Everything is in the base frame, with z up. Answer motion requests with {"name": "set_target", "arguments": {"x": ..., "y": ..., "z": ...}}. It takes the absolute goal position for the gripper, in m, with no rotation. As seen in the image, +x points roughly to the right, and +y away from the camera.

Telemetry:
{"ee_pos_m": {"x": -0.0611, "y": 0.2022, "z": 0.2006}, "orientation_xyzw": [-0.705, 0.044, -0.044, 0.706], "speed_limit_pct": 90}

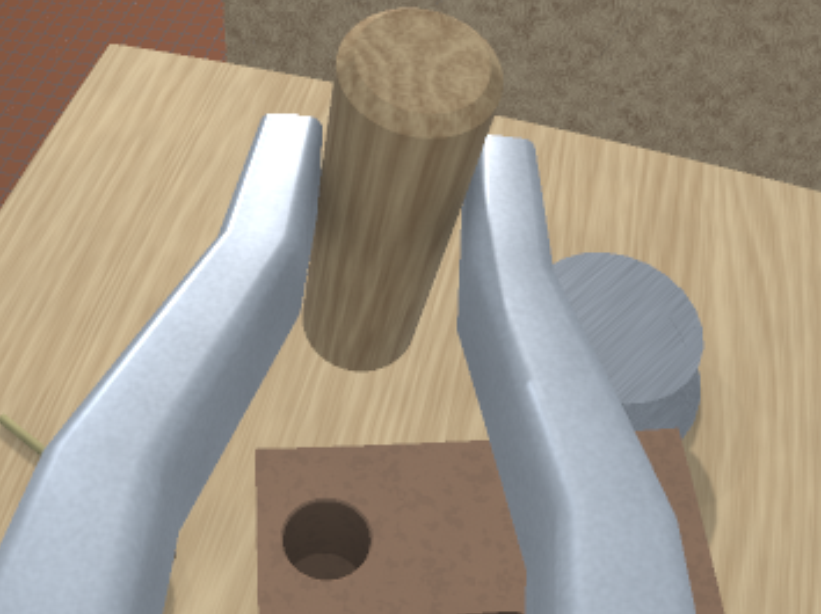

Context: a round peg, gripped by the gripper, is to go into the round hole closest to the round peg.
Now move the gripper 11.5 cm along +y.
{"name": "set_target", "arguments": {"x": -0.0611, "y": 0.3172, "z": 0.2006}}
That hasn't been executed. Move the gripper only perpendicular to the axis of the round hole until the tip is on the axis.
{"name": "set_target", "arguments": {"x": -0.0647, "y": 0.1987, "z": 0.2006}}
